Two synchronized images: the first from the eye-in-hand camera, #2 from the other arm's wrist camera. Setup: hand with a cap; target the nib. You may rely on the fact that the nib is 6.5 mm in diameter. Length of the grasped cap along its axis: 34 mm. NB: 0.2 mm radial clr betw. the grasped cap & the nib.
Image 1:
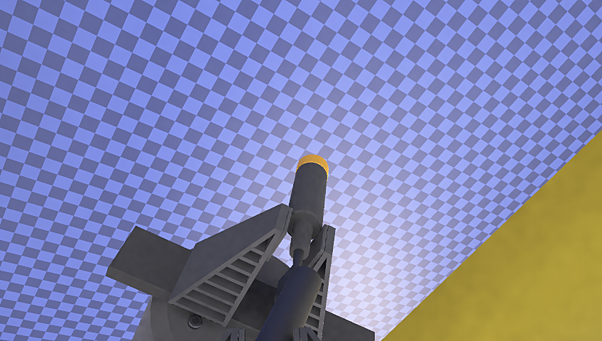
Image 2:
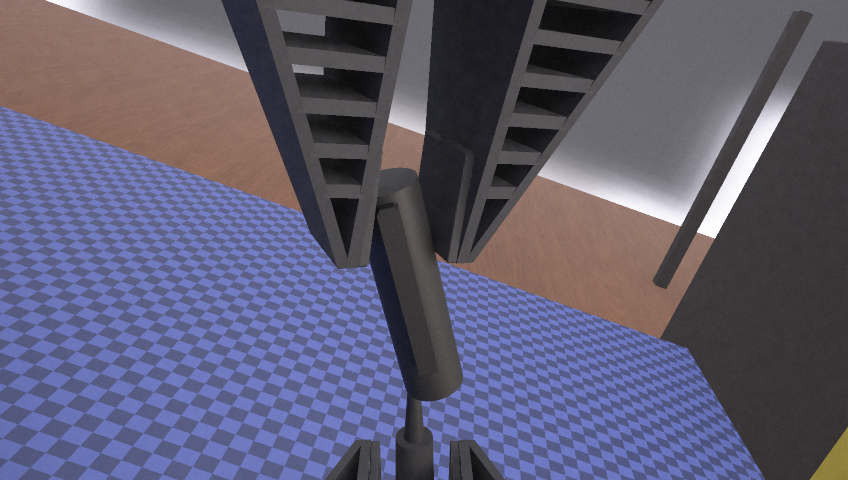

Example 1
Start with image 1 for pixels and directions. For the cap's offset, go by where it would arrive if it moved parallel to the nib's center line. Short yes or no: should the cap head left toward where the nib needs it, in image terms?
Yes

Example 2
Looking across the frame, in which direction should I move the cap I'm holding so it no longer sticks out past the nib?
To the left.

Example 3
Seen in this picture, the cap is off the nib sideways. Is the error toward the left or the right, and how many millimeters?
Toward the right, 3.2 mm

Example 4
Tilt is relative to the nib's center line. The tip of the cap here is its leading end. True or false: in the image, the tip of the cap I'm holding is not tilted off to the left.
True

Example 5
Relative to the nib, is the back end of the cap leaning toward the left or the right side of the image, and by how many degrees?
Toward the left side, 12 degrees

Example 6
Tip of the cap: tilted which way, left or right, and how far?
12° to the right
